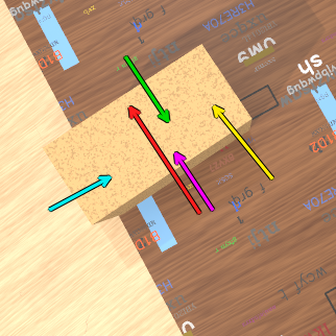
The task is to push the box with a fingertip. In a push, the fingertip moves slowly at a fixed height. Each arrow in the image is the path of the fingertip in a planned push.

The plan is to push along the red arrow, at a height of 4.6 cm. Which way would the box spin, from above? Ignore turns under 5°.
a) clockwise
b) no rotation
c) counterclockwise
a
